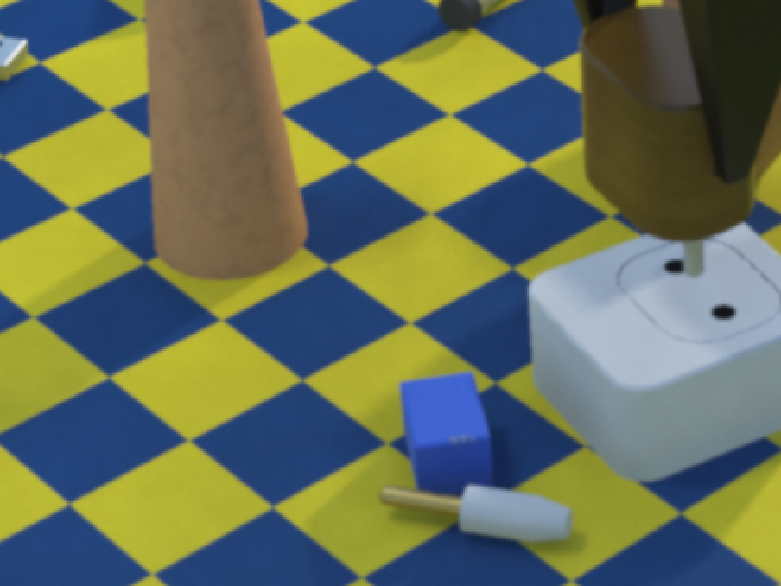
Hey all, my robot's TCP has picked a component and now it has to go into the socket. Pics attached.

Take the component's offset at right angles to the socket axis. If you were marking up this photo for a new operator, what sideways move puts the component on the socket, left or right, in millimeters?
Right, 6.1 mm
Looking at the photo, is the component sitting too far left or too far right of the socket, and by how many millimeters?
Too far left, 6.1 mm
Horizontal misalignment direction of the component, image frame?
left
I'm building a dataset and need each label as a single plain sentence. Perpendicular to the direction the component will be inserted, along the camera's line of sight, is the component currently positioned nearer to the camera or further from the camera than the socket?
It is positioned nearer to the camera.
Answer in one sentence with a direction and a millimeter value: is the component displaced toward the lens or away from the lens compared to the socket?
It is displaced 3.3 mm toward the lens.
